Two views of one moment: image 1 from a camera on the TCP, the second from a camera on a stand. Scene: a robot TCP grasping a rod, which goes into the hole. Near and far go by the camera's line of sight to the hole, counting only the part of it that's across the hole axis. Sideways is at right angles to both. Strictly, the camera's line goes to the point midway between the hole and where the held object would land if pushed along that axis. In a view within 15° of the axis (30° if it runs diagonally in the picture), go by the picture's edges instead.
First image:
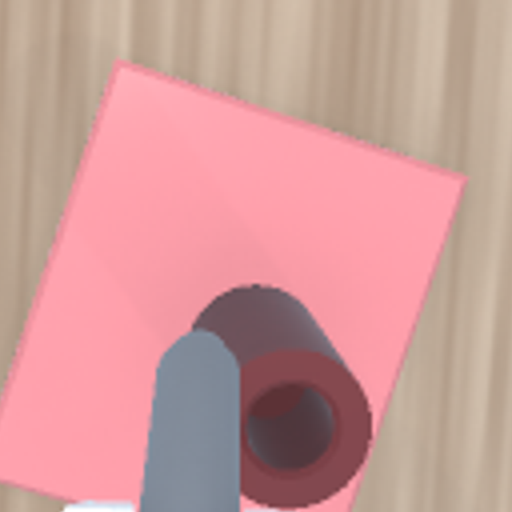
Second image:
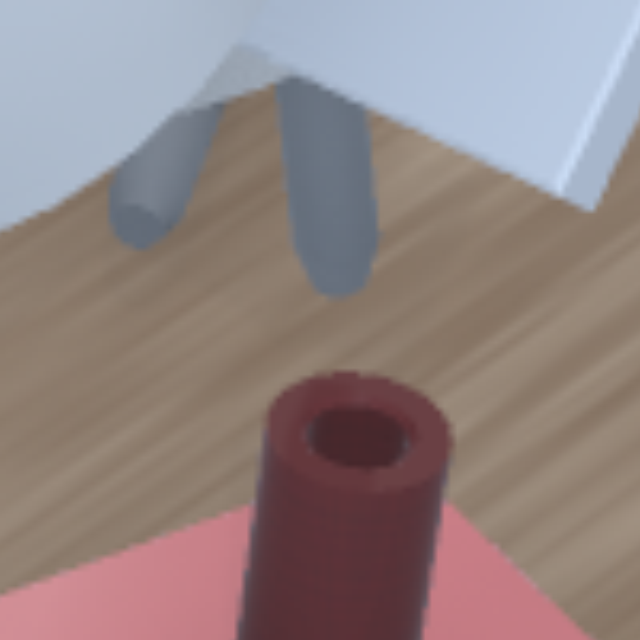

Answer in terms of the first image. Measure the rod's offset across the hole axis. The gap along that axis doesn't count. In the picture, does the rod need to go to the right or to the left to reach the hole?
It needs to go to the right.

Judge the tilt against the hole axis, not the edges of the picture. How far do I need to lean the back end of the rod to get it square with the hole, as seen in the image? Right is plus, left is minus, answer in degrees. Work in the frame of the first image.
9°

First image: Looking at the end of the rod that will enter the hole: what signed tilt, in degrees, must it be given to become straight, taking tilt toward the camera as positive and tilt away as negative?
-7°

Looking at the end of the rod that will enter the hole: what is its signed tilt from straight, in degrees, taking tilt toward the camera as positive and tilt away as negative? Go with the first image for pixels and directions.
7°

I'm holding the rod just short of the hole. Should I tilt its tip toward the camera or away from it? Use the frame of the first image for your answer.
Away from the camera.

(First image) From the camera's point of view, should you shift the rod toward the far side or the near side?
The far side
